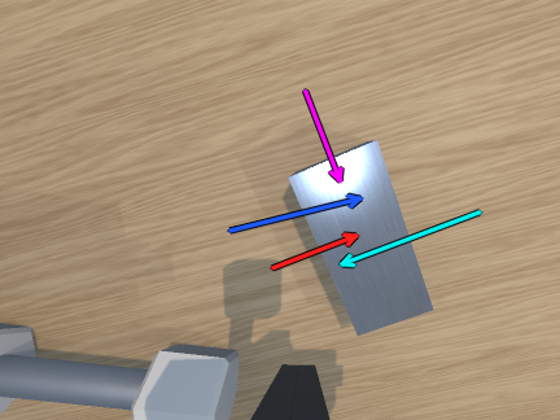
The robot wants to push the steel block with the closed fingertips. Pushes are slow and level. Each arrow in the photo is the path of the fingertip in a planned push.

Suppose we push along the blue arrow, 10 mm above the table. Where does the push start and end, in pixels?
From [230, 230] to [359, 198]

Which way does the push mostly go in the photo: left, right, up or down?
right

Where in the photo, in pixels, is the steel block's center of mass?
[362, 239]

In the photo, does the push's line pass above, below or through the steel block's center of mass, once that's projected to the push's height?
Above it

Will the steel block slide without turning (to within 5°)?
No
